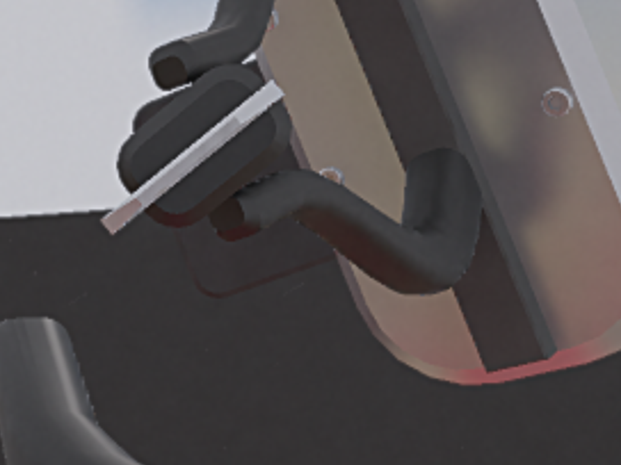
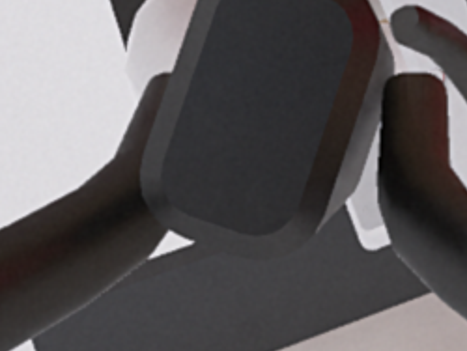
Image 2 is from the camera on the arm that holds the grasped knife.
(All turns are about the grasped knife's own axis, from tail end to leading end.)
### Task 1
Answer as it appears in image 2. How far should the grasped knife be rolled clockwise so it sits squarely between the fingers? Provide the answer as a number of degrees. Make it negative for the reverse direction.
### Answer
-18

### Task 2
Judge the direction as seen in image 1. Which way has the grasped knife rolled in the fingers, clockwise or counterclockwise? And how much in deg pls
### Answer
18° counterclockwise

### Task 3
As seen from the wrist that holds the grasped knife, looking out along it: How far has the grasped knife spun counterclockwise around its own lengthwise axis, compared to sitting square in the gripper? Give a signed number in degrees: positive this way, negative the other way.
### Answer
-18

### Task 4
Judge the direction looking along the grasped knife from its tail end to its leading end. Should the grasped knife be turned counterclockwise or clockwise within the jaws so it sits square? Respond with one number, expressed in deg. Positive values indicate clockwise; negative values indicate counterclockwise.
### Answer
-18
